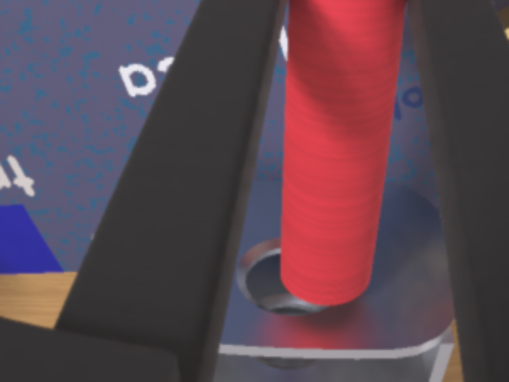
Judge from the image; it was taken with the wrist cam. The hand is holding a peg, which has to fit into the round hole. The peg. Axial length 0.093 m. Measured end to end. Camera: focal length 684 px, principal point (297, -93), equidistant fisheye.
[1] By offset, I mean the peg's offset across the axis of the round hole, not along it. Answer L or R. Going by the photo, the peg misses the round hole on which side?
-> R

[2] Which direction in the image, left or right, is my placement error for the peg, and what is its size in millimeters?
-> Right, 7.5 mm

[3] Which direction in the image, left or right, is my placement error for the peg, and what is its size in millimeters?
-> Right, 7.5 mm

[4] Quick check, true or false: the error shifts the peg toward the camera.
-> True

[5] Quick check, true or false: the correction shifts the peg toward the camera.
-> False
